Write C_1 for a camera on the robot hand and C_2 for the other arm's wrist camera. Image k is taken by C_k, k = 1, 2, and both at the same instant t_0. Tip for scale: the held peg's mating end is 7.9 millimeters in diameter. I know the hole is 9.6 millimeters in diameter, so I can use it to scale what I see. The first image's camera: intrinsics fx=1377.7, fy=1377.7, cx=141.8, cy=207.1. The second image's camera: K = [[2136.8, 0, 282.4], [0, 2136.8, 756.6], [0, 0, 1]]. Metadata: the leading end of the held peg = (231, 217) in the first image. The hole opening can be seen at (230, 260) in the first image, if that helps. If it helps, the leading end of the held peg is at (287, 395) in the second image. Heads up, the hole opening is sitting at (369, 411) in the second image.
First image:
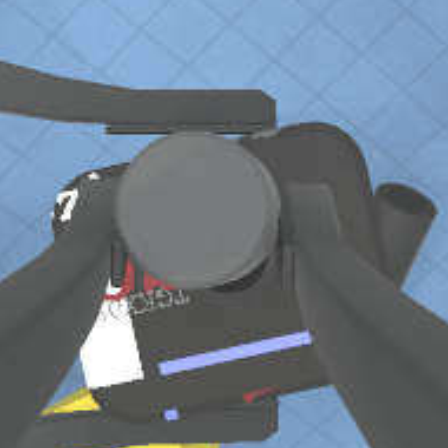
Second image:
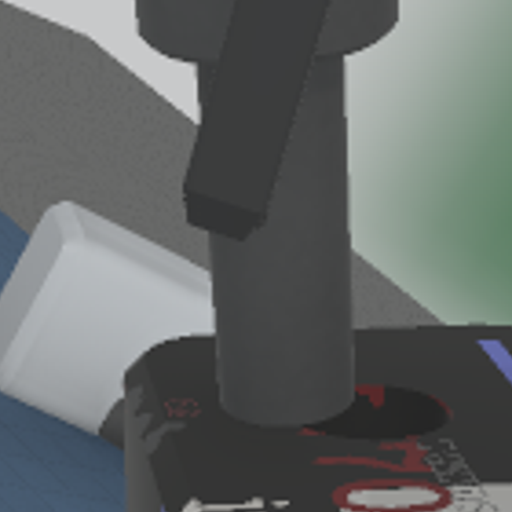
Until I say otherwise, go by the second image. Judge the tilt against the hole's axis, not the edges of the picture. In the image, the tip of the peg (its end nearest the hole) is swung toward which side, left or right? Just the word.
right
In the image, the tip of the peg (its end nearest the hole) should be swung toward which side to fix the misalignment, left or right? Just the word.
left
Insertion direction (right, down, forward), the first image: [0.04, -0.03, 1.00]
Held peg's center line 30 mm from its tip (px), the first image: (198, 210)
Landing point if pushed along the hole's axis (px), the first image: (231, 217)
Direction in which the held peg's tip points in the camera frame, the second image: [0.05, 0.82, 0.58]
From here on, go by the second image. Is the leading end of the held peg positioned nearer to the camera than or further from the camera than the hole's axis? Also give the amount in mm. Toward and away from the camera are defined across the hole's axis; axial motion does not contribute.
Further, 0.3 mm
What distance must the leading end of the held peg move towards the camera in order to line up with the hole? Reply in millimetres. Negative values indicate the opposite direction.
+0.3
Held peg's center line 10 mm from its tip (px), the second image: (278, 232)
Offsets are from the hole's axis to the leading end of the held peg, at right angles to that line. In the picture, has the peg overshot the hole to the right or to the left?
It has overshot to the left.
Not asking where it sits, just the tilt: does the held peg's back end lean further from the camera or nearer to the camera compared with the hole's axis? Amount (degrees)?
Nearer, 7 degrees
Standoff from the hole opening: 0.7 mm
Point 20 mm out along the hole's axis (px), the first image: (234, 274)
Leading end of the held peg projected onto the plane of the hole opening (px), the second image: (287, 407)
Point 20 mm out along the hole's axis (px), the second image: (382, 57)
